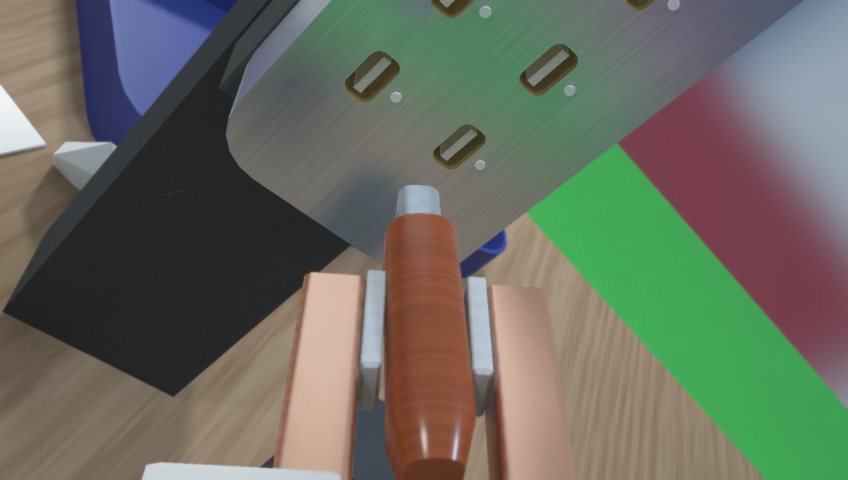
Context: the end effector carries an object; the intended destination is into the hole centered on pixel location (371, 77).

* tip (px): (416, 211)
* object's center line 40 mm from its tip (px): (431, 449)
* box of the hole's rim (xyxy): [344, 51, 399, 102]
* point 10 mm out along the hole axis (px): (369, 106)
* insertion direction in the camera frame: [0.00, -0.65, 0.76]
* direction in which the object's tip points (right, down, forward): [-0.05, -0.70, 0.72]
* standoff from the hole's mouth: 37.4 mm
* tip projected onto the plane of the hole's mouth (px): (417, 84)
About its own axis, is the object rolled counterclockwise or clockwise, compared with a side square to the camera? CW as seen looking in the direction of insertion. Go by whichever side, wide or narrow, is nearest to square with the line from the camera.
clockwise
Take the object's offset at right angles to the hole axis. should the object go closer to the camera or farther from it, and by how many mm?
closer to the camera, 0.9 mm
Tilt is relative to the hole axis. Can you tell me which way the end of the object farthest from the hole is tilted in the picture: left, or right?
Right
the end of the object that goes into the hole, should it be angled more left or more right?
right
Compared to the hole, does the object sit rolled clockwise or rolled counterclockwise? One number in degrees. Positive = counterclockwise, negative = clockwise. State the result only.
38
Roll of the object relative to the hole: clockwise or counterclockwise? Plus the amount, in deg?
counterclockwise, 38 deg
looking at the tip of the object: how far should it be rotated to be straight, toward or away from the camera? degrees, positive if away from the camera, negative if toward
+3°
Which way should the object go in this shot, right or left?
It should go left.
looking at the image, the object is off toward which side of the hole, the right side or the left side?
the right side
